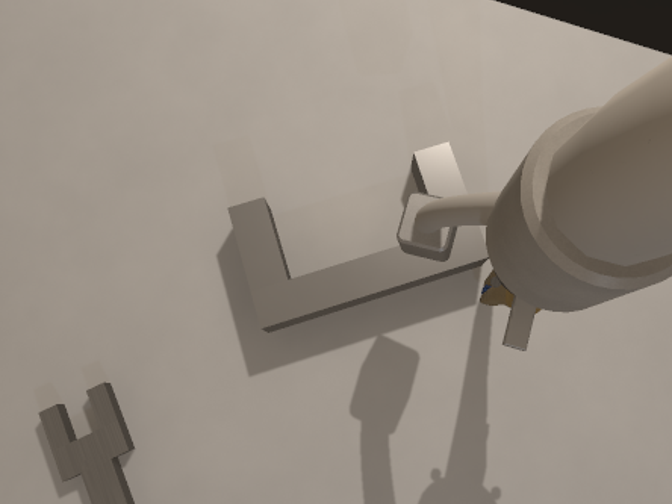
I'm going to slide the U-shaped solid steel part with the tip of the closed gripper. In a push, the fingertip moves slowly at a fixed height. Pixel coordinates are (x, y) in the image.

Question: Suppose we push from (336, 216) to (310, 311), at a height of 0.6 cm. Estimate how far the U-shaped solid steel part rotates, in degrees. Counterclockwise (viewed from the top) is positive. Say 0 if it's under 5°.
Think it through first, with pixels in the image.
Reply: In the image, it goes mostly down.
The center of mass is at (363, 253).
The push's line passes left of the center of mass.
Pushing down, left of the center of mass, turns it counterclockwise.
Answer: 15
